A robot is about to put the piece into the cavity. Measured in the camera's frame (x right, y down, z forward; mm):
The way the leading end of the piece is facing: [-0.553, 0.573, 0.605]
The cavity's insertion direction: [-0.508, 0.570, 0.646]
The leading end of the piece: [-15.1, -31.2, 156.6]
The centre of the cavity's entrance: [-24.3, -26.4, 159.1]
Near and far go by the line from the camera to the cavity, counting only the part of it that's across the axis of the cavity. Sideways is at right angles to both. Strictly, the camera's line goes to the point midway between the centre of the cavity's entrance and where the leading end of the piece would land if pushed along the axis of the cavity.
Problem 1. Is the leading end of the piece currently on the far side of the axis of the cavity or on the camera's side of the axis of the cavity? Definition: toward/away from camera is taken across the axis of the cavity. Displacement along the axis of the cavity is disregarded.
far side
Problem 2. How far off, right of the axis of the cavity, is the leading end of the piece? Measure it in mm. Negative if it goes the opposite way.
4.7
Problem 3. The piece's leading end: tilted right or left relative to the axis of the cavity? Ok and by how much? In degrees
left, 3°
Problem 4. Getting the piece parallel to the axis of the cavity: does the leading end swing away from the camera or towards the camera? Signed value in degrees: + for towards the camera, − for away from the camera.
-2
